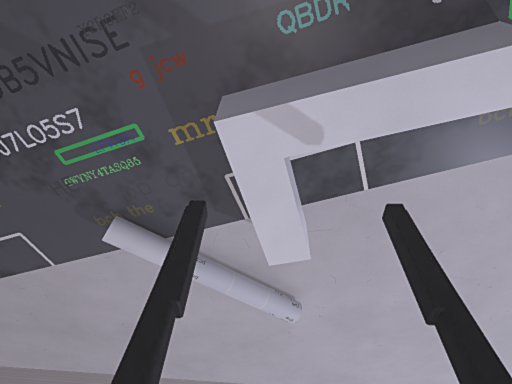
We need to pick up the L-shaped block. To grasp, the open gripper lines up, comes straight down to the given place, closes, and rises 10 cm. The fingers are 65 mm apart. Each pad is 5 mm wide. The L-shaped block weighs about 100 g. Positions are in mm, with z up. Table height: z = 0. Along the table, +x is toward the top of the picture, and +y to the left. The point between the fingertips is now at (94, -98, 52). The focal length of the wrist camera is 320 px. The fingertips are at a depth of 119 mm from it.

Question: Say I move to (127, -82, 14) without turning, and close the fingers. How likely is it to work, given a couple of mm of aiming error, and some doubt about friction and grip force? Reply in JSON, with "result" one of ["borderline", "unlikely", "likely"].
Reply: {"result": "unlikely"}

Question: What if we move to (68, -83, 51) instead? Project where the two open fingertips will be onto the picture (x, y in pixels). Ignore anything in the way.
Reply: (178, 251) and (332, 255)

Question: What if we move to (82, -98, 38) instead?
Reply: (214, 208) and (367, 210)
